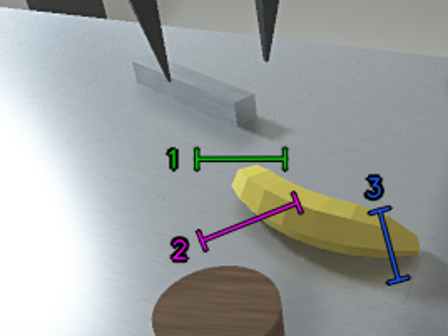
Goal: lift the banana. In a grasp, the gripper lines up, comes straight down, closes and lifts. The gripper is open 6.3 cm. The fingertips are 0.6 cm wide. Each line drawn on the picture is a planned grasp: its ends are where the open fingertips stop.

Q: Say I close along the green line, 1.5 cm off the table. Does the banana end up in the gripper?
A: No.
